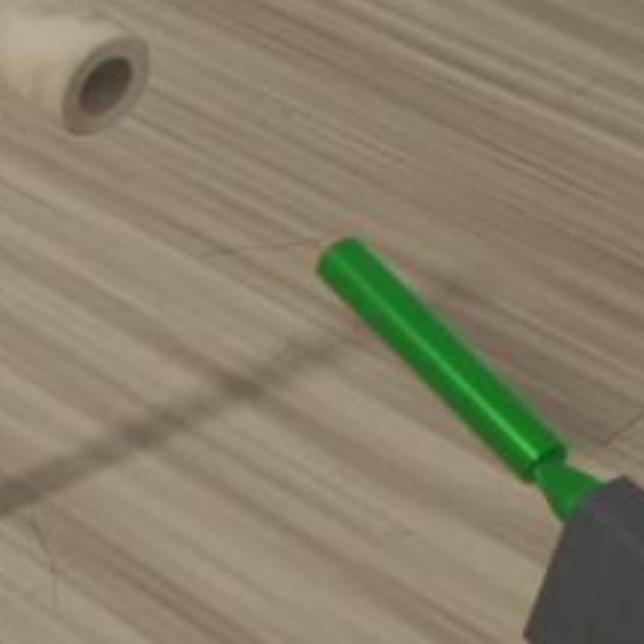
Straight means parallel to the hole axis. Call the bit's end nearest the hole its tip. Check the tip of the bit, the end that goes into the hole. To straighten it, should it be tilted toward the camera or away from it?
Away from it
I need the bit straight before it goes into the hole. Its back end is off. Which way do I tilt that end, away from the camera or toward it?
Toward the camera.
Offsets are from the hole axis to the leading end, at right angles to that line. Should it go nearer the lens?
No
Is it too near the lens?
Yes
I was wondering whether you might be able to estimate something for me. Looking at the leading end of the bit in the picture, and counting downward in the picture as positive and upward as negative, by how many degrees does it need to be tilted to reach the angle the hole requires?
+8°
